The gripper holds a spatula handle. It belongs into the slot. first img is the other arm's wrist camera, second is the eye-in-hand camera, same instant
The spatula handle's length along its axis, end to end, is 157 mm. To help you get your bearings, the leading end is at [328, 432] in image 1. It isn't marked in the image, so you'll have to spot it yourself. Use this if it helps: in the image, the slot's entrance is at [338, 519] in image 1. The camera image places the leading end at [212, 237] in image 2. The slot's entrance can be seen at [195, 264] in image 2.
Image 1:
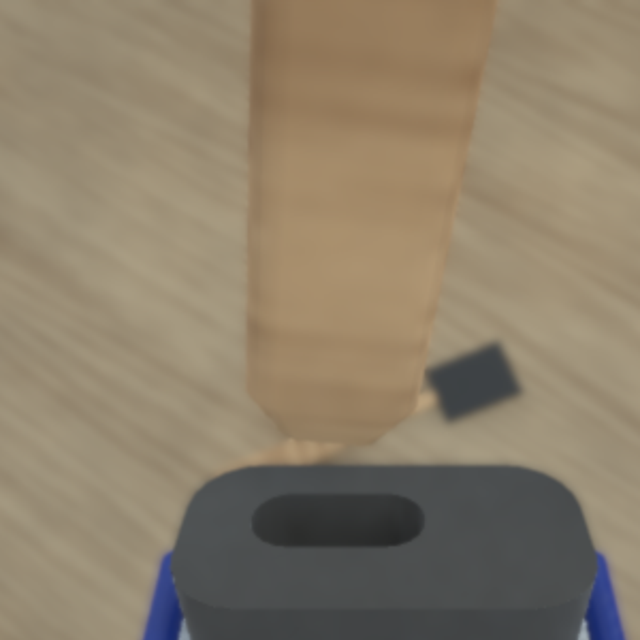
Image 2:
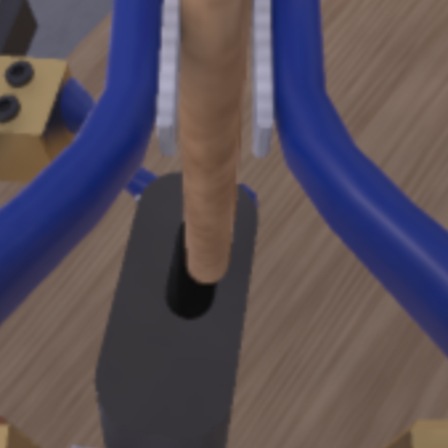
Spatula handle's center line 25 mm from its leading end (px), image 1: [361, 124]
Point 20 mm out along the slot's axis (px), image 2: [198, 200]
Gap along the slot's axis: 8.4 mm
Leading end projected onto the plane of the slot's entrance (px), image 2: [210, 262]
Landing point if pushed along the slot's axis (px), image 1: [333, 503]
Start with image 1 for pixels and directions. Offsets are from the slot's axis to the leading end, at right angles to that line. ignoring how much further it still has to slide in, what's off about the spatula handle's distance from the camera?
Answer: it's too far
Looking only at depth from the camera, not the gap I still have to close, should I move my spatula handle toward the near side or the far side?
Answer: Toward the near side.
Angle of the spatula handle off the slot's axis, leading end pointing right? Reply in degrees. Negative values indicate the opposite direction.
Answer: -7.9
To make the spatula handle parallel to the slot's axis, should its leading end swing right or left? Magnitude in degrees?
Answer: Right, 7.9 degrees
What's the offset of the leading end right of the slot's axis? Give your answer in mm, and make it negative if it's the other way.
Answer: -0.4
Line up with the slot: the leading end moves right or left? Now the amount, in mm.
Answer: Right, 0.4 mm
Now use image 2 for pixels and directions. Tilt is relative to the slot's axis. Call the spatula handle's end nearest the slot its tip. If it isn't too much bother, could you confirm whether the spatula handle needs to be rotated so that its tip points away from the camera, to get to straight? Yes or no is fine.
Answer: No
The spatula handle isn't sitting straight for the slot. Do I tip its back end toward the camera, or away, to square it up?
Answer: Away
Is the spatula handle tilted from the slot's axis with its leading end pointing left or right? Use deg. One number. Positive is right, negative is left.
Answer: 1.1
